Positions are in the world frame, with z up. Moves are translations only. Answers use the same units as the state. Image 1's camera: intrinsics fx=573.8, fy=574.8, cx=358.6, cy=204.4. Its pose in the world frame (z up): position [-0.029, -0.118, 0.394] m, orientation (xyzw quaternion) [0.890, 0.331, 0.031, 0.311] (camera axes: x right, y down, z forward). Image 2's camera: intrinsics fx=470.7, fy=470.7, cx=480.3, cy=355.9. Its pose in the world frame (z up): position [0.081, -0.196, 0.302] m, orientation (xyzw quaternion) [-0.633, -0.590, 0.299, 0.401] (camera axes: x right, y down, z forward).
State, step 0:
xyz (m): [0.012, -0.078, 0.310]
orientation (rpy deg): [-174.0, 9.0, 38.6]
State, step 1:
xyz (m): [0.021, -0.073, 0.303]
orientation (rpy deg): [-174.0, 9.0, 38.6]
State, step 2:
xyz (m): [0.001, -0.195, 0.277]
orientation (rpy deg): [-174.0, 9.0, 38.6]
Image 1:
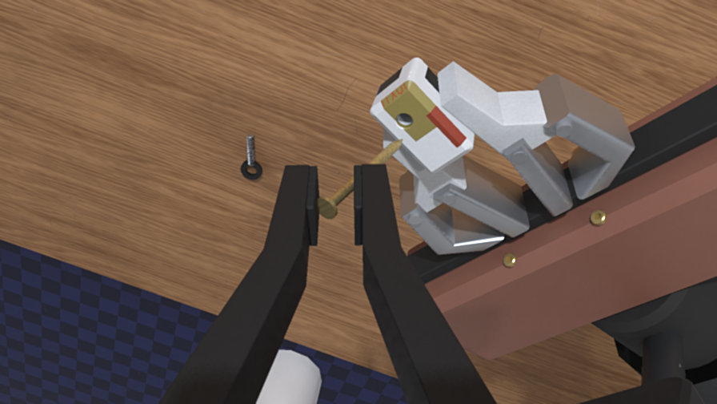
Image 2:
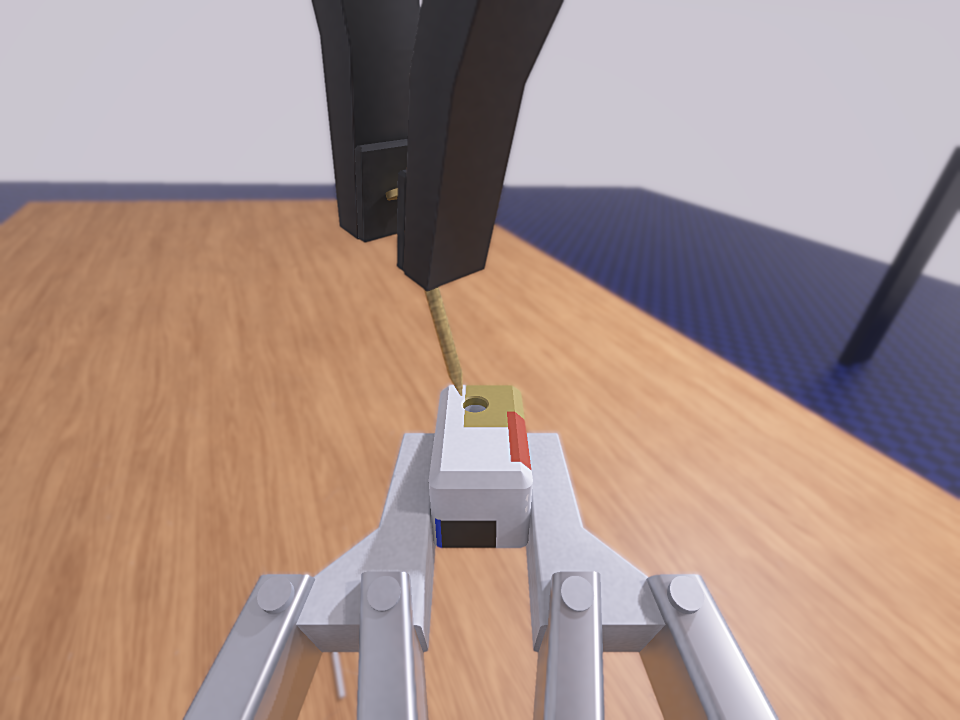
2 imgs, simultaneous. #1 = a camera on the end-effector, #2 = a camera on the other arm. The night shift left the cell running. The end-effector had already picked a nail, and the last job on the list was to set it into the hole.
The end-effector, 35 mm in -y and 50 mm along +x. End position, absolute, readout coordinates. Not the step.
[0.051, -0.230, 0.277]

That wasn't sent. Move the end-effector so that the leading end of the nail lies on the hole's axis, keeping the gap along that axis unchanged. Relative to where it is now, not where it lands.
[-0.002, 0.003, 0.000]
